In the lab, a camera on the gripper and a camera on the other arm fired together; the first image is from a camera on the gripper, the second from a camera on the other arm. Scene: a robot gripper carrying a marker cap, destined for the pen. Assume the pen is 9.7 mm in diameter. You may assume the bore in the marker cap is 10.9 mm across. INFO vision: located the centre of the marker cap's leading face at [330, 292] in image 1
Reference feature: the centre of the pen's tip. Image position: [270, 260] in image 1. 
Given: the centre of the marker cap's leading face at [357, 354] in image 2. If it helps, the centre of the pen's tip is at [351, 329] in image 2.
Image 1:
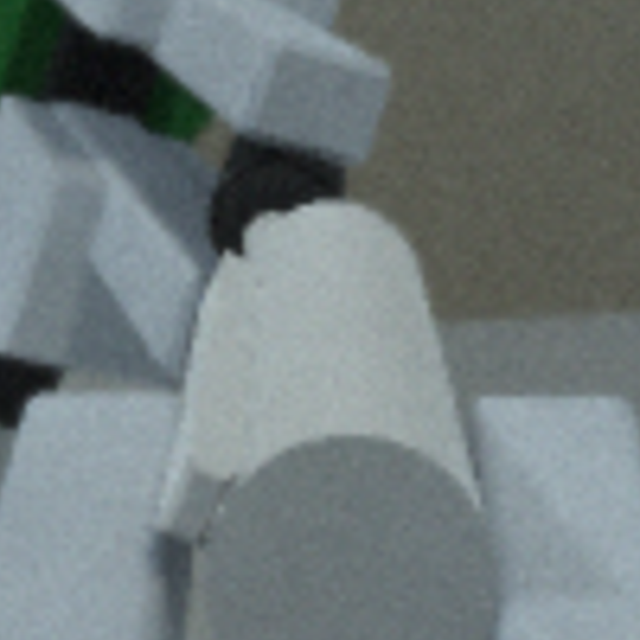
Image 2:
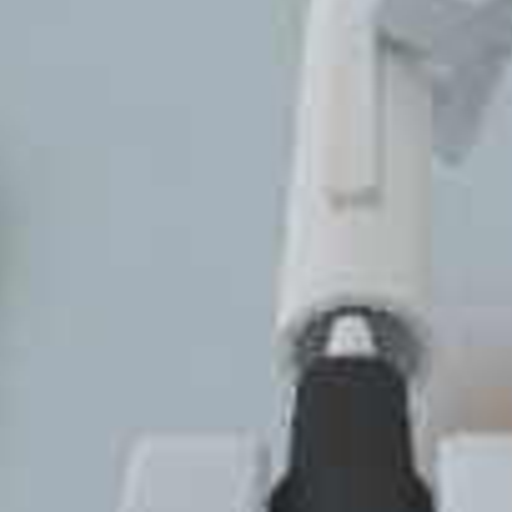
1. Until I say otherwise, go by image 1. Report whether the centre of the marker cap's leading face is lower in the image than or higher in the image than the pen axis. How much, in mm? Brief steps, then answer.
Leading end at [330, 292], pen at [270, 260]
Gap along the axis ≈ 1.9 mm
Pushed straight on, it lands at [330, 286]
Its miss has a component of 26.4 px down in the image
Scale that way ≈ 13.35 px/mm
Offset = 26.4 / 13.35 = 2.0 mm
Final answer: lower, 2.0 mm

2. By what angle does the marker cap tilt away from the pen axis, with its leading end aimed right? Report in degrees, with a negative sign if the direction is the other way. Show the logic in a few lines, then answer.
Leading end at [330, 292]
50 mm back along its center line: [347, 550]
If it were straight, that would be at [330, 516]
The difference has a component of 17.3 px right
At about 20.74 px/mm, that's 17.3 / 20.74 = 0.8 mm
Its back end leans asin(0.8 / 50) = 1° that way, so its leading end points left
Final answer: -1

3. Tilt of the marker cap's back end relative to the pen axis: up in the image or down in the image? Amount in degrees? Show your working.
Leading end at [330, 292]
50 mm back along its center line: [347, 550]
If it were straight, that would be at [330, 516]
The difference has a component of 34.8 px down in the image
At about 21.02 px/mm, that's 34.8 / 21.02 = 1.7 mm
Its back end leans asin(1.7 / 50) = 2° that way, so its leading end points up in the image
Final answer: down, 2°

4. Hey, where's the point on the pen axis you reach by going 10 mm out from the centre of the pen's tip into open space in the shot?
[266, 288]

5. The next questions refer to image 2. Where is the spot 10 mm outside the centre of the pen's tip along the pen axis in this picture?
[351, 244]

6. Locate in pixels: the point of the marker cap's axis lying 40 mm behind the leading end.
[366, 80]

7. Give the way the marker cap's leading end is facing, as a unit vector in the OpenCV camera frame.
[-0.03, 0.49, -0.87]

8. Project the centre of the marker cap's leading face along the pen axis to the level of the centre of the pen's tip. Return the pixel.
[357, 372]

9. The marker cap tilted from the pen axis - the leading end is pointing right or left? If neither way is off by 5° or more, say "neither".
neither
